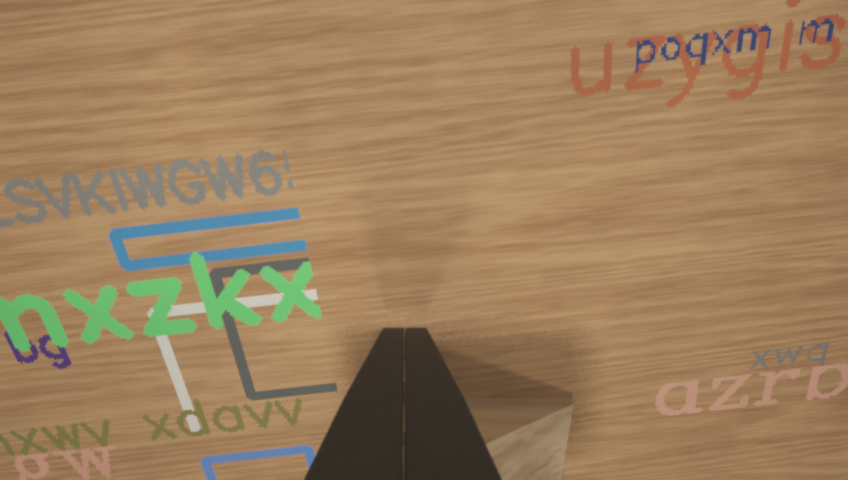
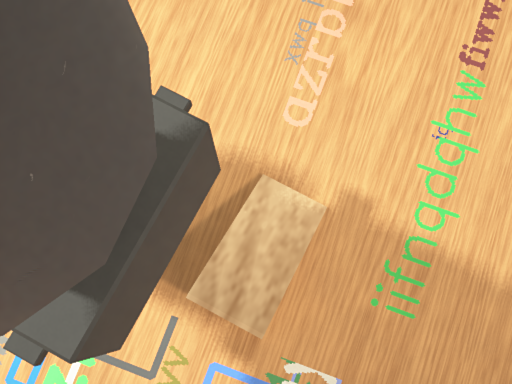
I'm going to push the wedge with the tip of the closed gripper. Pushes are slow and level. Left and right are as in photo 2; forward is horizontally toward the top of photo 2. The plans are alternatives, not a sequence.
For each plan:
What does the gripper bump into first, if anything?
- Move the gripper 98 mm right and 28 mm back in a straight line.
The wedge
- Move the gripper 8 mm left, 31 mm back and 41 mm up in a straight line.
Nothing
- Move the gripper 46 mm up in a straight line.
Nothing
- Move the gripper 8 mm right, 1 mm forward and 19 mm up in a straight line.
Nothing
